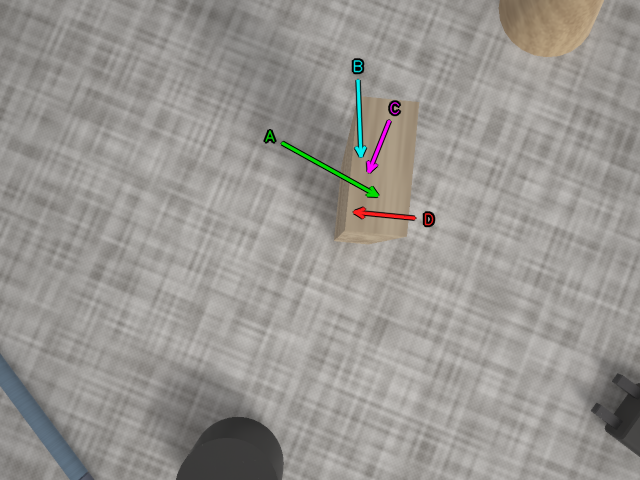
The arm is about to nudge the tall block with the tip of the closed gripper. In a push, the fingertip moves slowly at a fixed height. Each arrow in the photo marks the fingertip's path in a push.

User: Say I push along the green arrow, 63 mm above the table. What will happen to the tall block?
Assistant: It starts to tip over.

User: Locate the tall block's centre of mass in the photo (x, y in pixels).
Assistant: (364, 190)
